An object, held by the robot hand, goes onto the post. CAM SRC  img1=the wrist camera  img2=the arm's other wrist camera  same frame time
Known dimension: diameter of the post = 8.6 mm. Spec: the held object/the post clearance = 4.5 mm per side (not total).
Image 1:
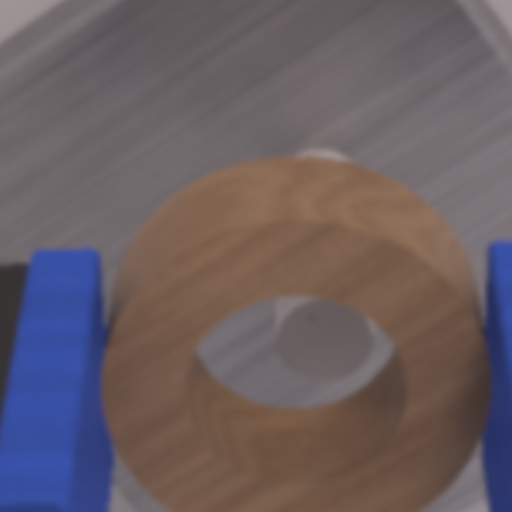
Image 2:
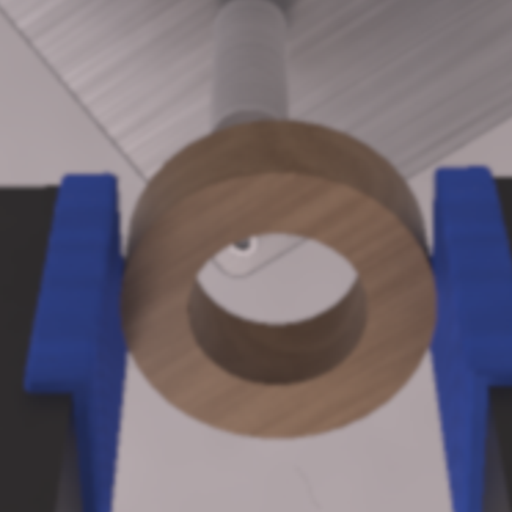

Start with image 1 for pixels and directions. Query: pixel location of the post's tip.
(324, 340)
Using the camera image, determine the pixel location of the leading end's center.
(294, 319)
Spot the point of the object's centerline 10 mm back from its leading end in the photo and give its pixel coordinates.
(295, 383)
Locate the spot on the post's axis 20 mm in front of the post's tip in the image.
(330, 469)
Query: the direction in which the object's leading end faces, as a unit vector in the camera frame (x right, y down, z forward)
[0.03, -0.50, 0.87]
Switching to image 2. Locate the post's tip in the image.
(249, 146)
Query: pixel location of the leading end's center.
(276, 251)
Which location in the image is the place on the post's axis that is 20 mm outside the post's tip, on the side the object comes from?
(248, 244)
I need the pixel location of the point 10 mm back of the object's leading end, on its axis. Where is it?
(277, 304)
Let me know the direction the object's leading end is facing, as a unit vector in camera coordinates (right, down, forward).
[0.03, -0.50, 0.87]
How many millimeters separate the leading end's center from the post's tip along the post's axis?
9.0 mm
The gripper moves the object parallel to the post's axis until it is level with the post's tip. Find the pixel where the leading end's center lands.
(275, 208)
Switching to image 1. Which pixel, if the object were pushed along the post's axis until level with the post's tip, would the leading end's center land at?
(293, 266)
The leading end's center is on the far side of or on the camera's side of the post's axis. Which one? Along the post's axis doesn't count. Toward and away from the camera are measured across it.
camera's side
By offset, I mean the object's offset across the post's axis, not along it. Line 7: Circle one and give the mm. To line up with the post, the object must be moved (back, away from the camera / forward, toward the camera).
Back, away from the camera, 7.6 mm
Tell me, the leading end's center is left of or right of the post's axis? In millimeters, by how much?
2.6 mm left
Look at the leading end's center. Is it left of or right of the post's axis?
left
